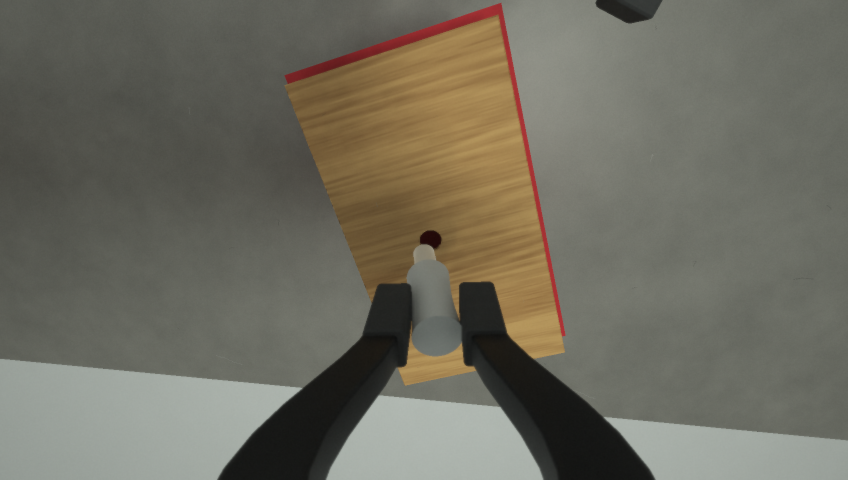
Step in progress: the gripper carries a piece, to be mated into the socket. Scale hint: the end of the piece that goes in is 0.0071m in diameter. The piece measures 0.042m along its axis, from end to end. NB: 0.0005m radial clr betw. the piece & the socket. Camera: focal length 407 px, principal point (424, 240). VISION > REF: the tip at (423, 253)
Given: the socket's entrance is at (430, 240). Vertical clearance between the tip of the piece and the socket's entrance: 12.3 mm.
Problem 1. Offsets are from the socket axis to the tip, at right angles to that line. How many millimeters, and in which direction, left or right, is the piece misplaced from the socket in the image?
2 mm, left

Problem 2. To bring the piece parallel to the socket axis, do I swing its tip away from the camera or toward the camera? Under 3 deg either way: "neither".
Away

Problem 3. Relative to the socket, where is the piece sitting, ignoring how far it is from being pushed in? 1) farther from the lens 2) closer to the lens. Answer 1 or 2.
2

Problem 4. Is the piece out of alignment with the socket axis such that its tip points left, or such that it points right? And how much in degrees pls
7 deg left

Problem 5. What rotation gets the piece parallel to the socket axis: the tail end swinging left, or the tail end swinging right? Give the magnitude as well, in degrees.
7 deg left

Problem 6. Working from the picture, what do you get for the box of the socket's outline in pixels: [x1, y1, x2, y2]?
[419, 230, 441, 250]

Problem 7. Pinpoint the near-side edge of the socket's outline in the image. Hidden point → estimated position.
(431, 230)

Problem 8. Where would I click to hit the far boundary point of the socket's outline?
(430, 250)

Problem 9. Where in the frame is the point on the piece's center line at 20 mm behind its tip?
(429, 286)

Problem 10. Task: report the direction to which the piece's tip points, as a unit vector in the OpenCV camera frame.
[-0.08, -0.47, 0.88]

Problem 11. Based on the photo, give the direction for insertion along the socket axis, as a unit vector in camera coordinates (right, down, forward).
[0.03, -0.40, 0.92]

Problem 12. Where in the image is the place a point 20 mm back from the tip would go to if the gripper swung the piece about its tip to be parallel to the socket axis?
(421, 282)

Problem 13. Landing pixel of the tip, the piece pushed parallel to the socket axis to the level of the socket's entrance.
(424, 238)

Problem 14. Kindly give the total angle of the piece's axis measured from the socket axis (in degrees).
8
